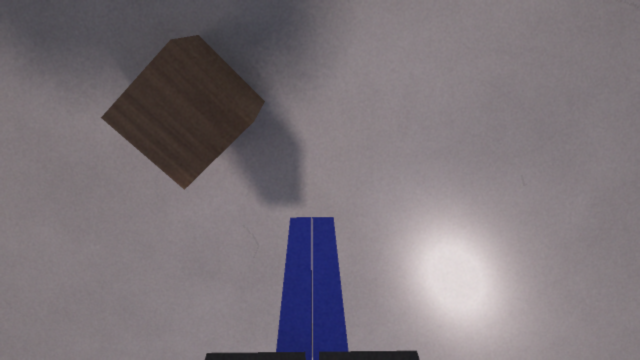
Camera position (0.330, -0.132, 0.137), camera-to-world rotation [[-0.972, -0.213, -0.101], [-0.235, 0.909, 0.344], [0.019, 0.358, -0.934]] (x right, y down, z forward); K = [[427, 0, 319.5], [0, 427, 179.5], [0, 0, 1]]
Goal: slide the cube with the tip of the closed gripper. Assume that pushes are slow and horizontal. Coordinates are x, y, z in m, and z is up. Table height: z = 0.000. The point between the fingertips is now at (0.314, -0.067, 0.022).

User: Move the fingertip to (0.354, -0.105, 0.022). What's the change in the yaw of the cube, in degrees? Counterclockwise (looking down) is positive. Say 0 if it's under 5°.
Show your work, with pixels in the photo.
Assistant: The push goes from (312, 249) to (198, 99).
In the photo, it goes mostly up.
The center of mass is at (191, 108). Projected to the push's height, it's at (184, 114).
The push's line passes right of the center of mass.
Pushing up, right of the center of mass, turns it counterclockwise.
Answer: 47
